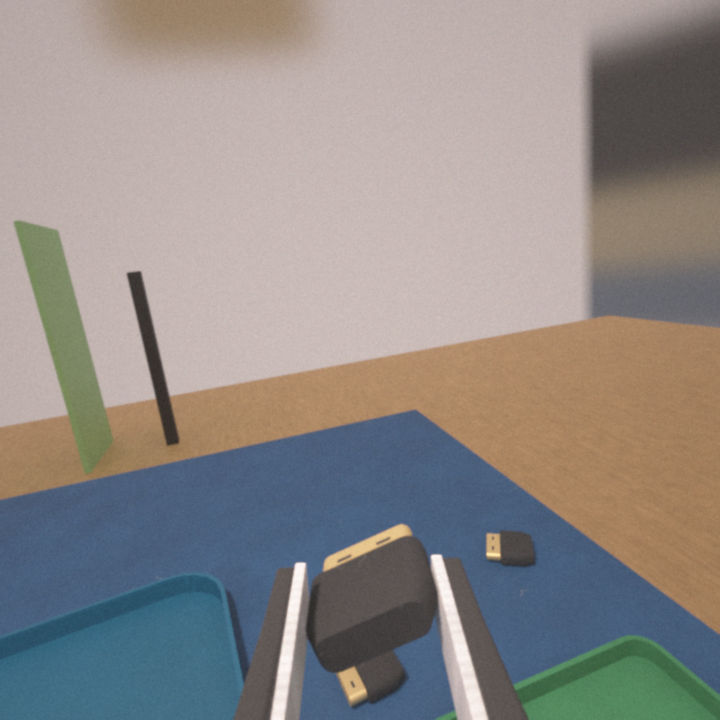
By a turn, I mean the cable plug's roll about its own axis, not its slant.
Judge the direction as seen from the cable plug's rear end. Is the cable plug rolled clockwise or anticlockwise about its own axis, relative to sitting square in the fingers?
Anticlockwise
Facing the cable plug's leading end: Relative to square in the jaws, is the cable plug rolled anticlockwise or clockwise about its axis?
Clockwise
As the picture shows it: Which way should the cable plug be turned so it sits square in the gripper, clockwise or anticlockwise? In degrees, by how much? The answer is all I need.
Clockwise, 22.4 degrees
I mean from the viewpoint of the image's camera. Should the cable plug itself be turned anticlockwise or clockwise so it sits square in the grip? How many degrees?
Clockwise, 22.4 degrees
